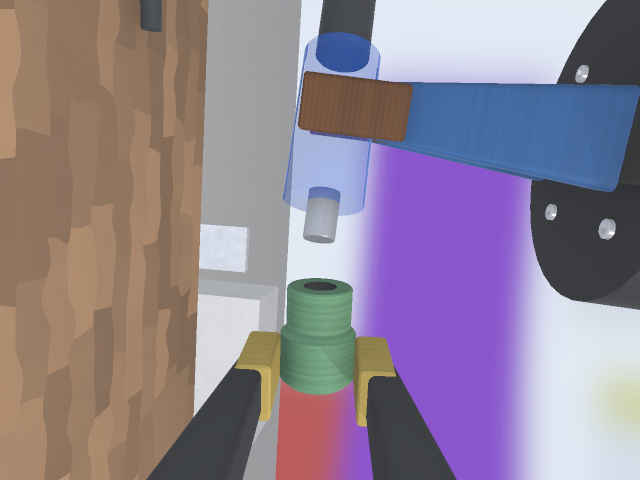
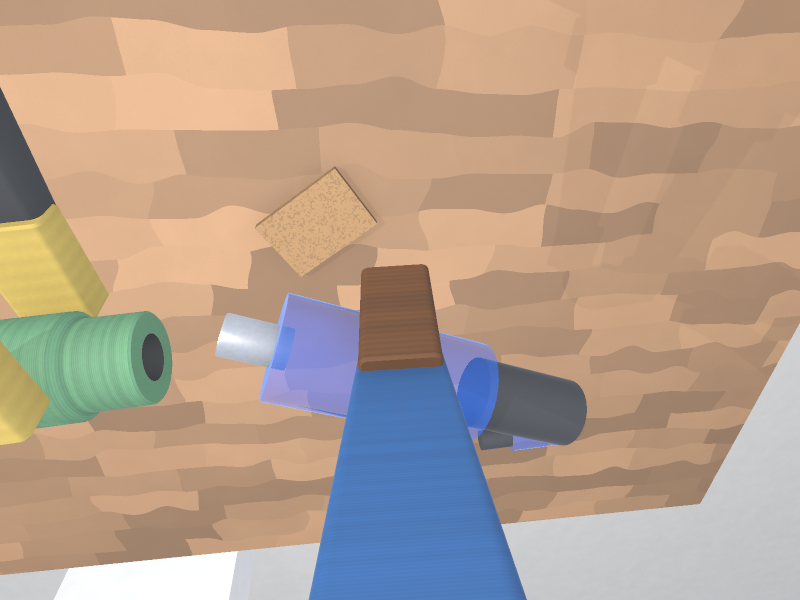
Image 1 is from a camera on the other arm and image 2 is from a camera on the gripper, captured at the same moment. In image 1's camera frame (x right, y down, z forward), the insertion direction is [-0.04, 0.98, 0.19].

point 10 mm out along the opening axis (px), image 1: [321, 249]
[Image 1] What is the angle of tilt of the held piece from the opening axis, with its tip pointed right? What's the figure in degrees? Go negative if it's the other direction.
-5
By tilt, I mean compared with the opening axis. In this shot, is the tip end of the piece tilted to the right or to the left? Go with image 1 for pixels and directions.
It's tilted to the left.
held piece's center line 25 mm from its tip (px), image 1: [330, 150]
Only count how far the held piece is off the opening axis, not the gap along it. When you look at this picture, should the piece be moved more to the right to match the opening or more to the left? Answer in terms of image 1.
right
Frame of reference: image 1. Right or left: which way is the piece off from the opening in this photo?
It's off to the left.
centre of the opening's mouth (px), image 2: [153, 357]
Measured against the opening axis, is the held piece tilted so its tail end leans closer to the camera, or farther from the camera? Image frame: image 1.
farther
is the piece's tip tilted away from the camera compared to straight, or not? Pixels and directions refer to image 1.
no
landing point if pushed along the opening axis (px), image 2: [148, 342]
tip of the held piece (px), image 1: [318, 239]
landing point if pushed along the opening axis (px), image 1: [316, 288]
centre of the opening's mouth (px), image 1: [320, 286]
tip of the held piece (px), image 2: [221, 334]
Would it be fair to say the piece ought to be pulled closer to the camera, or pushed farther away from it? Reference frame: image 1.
pushed
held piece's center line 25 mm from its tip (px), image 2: [348, 363]
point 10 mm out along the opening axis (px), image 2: [207, 350]
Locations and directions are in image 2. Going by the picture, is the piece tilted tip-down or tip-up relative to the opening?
tip-up
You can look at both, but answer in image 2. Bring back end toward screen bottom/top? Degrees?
Toward screen top, 21°
